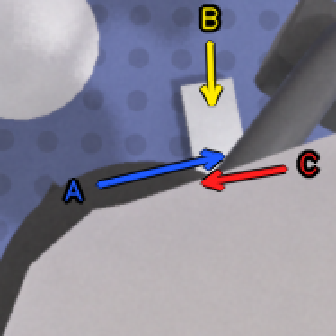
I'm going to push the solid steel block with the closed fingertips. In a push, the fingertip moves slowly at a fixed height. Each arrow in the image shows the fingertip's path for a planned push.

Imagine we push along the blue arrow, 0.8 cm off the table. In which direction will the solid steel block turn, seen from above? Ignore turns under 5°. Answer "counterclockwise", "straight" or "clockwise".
counterclockwise
